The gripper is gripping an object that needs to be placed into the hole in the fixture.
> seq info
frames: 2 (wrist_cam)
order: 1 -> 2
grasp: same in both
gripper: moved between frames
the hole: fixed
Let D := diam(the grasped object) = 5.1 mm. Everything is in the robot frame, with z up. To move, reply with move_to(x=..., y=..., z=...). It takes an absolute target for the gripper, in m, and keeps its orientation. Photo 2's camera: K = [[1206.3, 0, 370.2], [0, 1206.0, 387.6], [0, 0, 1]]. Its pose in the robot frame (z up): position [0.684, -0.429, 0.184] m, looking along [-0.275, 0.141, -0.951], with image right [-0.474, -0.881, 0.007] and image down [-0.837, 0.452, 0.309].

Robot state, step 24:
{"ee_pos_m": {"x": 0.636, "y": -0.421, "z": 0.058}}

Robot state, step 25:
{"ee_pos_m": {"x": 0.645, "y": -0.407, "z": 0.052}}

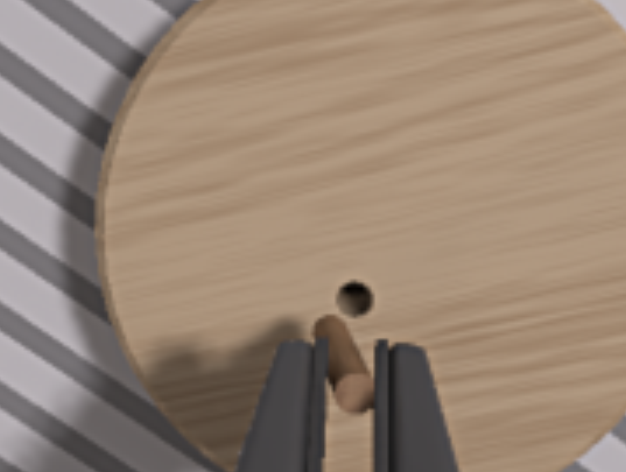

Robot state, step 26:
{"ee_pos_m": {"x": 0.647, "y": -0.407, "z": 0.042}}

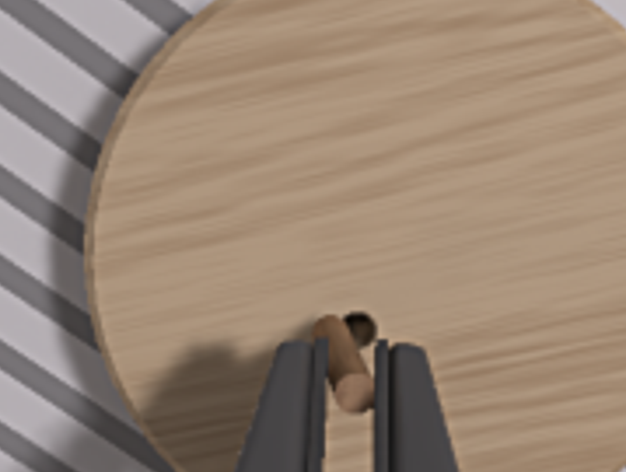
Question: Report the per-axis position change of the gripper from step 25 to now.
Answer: {"x": 0.002, "y": 0.000, "z": -0.010}

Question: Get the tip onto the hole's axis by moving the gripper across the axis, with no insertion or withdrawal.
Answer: move_to(x=0.645, y=-0.410, z=0.042)

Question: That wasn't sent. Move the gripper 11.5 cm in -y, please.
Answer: move_to(x=0.647, y=-0.522, z=0.042)
